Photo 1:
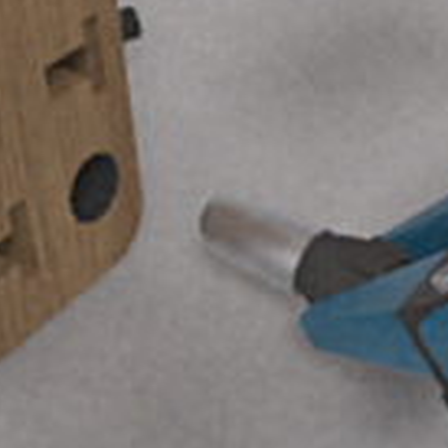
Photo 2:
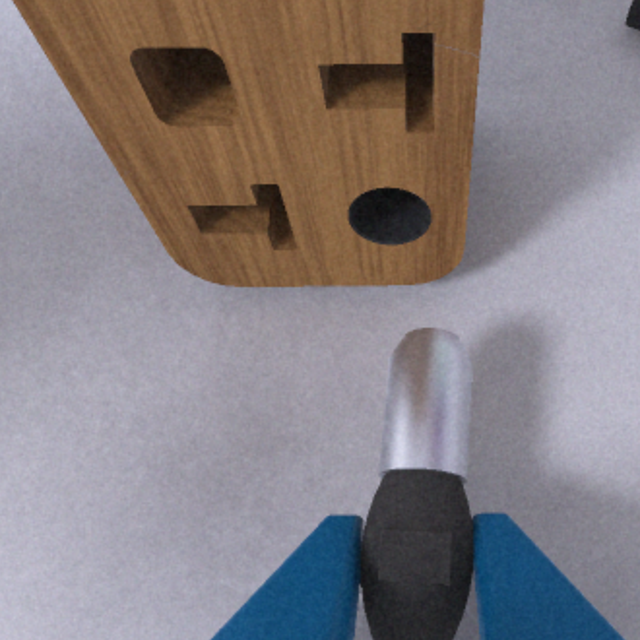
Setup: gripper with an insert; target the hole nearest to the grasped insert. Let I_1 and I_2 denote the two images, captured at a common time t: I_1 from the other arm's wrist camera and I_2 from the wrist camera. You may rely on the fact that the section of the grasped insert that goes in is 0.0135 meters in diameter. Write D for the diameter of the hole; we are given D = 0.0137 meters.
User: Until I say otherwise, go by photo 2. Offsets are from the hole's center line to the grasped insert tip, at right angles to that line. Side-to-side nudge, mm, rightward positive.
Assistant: -7 mm
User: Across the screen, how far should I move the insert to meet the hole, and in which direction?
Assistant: 7 mm to the left
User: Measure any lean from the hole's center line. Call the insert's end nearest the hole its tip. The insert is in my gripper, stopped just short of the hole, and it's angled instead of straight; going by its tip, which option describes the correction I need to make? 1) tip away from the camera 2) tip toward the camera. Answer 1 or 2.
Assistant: 1
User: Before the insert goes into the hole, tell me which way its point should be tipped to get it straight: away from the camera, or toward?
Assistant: Away
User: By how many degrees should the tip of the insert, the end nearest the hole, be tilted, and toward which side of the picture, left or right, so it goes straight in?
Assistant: 4° to the left
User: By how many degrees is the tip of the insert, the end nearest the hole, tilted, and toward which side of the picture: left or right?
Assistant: 4° to the right
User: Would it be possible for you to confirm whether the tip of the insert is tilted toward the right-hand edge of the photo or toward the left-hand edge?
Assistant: It is tilted toward the right-hand edge.
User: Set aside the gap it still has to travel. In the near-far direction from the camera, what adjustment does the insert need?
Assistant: Move it nearer the camera.
